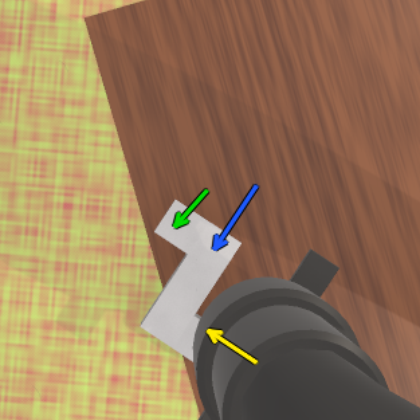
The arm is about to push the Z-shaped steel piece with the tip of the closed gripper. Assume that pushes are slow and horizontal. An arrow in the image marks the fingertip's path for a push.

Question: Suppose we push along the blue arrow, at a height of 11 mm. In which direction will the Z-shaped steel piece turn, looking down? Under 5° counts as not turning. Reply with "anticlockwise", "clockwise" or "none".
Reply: none

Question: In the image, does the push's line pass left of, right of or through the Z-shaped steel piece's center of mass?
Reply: Through it

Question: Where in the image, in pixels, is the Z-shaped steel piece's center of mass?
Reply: (190, 283)

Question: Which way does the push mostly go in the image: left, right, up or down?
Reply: down
